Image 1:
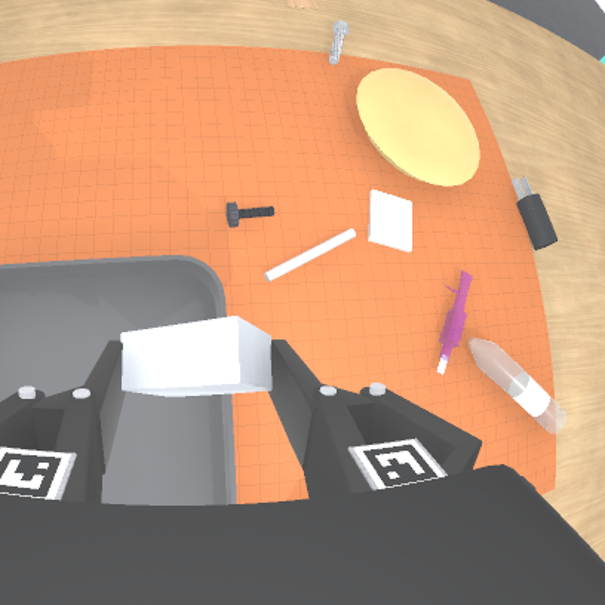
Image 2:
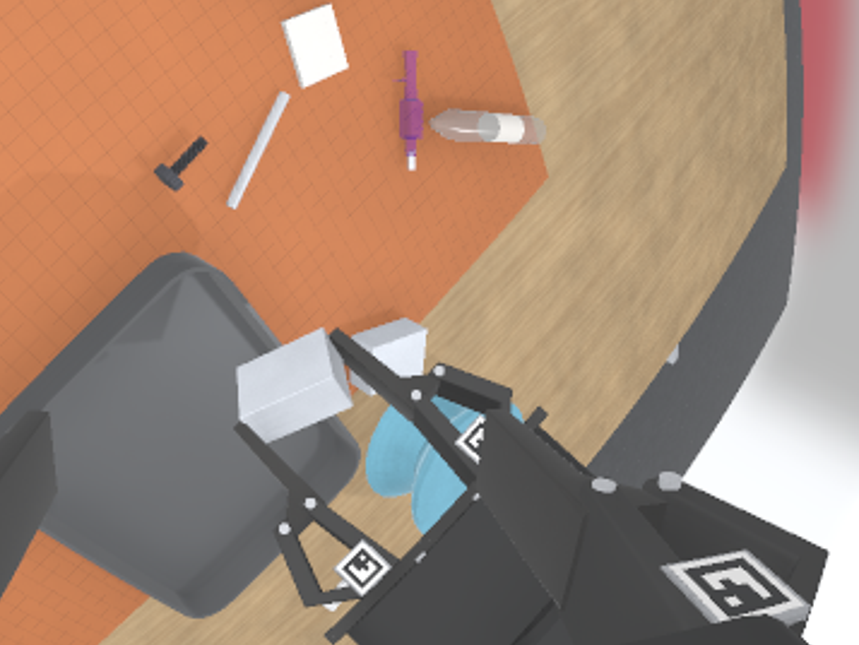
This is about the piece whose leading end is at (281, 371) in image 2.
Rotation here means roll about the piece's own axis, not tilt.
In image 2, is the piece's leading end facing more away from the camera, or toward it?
toward
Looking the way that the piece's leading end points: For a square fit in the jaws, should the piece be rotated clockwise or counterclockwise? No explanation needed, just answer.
clockwise
